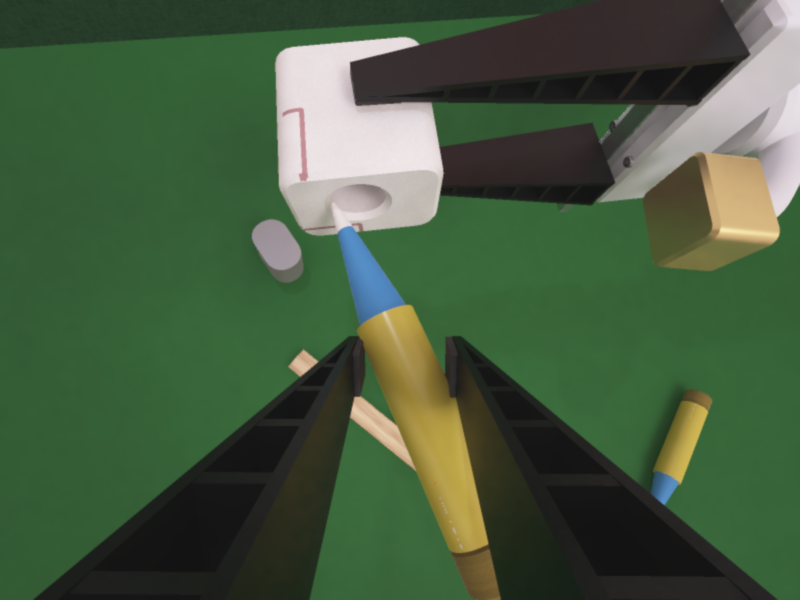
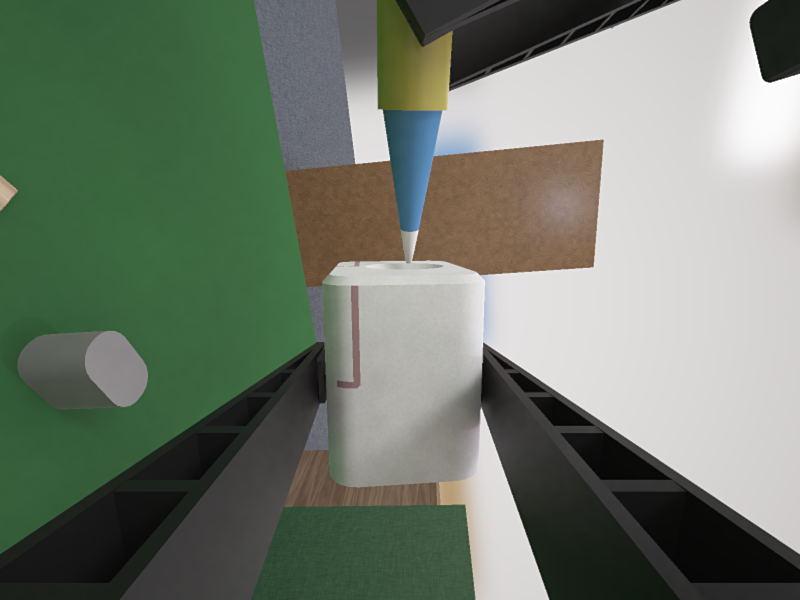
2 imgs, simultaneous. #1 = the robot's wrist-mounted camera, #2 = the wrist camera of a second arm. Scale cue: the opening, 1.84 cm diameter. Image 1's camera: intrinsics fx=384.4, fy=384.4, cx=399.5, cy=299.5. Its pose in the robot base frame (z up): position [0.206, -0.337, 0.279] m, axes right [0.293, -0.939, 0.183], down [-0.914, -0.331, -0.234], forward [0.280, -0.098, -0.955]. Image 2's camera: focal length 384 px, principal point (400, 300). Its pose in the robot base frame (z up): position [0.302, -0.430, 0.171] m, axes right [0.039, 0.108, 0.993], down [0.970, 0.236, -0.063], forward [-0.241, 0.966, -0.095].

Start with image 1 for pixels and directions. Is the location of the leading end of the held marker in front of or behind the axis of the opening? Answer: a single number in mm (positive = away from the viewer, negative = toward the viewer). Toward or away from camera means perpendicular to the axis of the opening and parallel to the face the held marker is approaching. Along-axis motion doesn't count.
-1.4
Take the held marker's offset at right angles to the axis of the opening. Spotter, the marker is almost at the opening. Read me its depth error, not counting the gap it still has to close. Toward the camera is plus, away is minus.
+1.4 mm
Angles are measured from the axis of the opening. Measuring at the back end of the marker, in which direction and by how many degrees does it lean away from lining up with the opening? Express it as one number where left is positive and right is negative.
-17.4°
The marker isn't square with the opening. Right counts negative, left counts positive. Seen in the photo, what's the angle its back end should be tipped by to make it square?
17.4°
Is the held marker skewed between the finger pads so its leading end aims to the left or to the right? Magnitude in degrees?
left, 24.3°
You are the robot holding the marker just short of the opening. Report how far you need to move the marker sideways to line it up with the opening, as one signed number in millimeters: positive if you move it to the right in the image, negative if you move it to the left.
+8.2 mm
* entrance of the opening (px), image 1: (358, 203)
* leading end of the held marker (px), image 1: (333, 204)
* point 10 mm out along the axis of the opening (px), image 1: (361, 231)
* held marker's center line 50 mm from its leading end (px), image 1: (395, 343)
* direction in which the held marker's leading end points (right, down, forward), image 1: [-0.41, -0.88, 0.25]
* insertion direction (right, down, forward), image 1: [-0.12, -0.95, 0.29]
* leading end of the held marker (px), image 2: (408, 262)
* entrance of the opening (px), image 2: (404, 266)
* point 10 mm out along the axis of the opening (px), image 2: (404, 230)
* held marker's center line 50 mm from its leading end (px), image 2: (413, 74)
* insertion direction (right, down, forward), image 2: [0.00, 0.99, 0.17]
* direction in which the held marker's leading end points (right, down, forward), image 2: [-0.01, 0.89, 0.46]
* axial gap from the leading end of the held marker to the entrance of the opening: 0.4 mm
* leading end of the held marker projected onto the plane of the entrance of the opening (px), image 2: (408, 263)
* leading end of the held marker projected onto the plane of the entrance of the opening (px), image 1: (333, 202)
